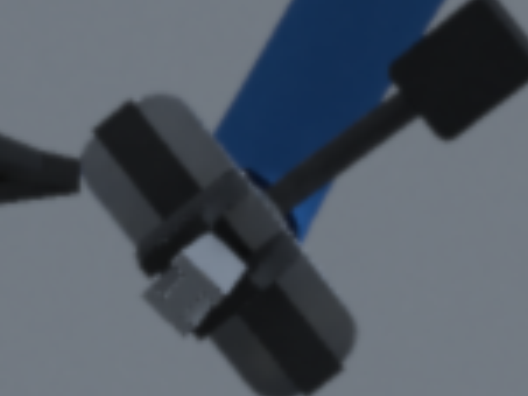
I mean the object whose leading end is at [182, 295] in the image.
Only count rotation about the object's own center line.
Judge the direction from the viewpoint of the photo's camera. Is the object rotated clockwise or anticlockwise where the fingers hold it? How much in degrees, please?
anticlockwise, 7.9°
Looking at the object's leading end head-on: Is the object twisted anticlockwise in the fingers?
yes
